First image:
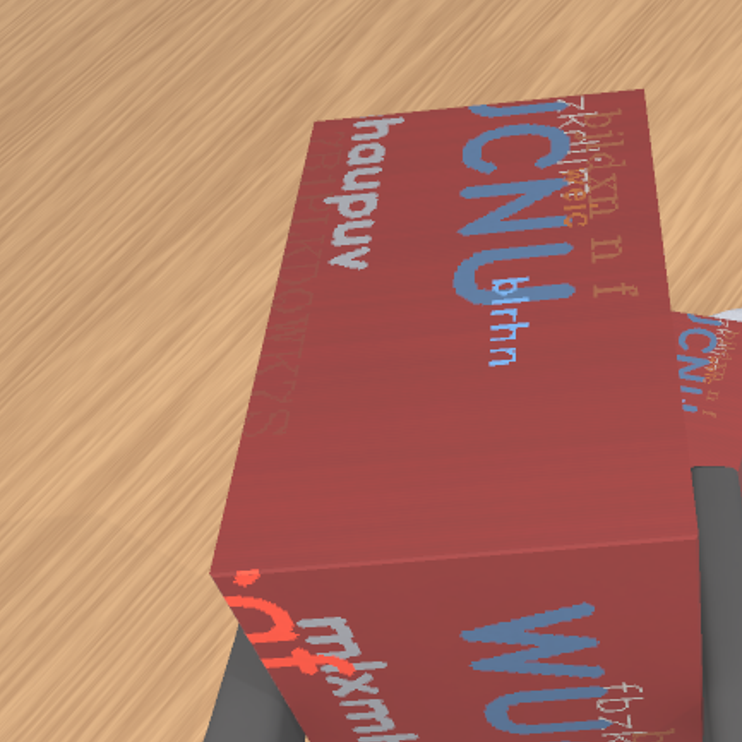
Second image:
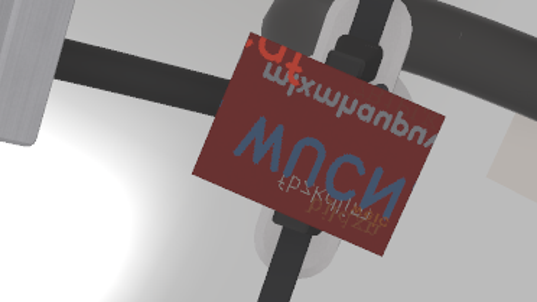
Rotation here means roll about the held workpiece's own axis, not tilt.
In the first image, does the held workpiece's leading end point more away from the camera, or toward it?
away

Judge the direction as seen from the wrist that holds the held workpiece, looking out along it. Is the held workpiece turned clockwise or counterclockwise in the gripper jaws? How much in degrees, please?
counterclockwise, 5°

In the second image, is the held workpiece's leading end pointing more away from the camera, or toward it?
toward
